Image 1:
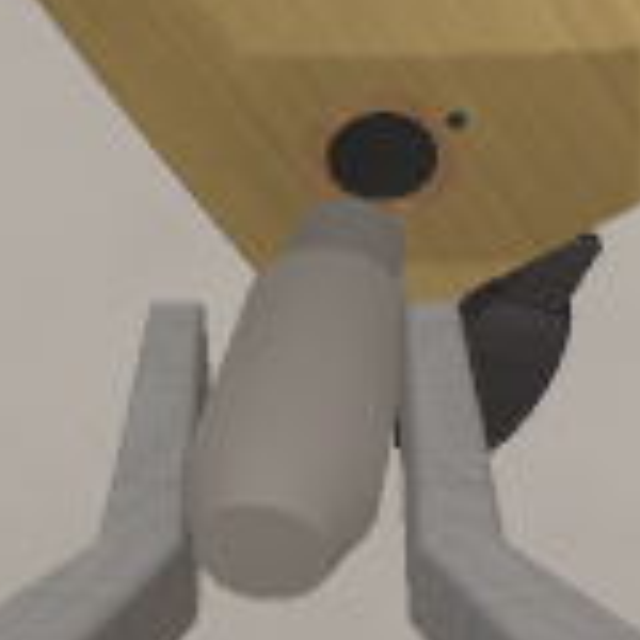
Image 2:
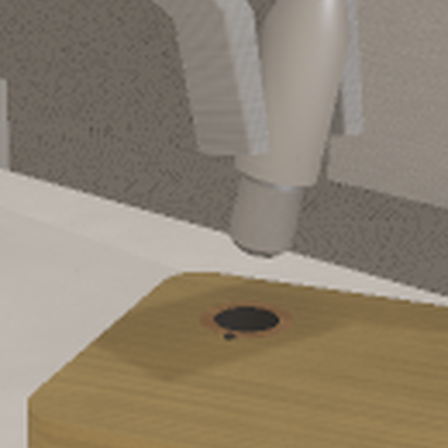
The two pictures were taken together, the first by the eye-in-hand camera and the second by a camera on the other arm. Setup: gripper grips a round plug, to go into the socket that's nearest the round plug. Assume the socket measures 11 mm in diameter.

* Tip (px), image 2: [257, 248]
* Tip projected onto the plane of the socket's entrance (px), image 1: [348, 170]
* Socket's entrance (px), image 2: [246, 319]
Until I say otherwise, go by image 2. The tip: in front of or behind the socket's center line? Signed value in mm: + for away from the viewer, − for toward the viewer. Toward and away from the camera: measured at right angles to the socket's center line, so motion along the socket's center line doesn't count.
3
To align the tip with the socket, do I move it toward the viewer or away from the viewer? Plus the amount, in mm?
3 mm toward
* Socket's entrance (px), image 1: [382, 157]
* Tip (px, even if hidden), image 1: [350, 238]
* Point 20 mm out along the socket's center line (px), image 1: [390, 282]
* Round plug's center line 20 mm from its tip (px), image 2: [283, 136]
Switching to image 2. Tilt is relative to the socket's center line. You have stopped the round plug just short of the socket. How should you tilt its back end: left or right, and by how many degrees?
Left, 11°
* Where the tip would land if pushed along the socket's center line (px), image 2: [256, 312]
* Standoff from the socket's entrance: 11 mm
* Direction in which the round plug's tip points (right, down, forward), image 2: [-0.20, 0.95, 0.24]
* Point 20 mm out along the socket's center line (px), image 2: [248, 205]
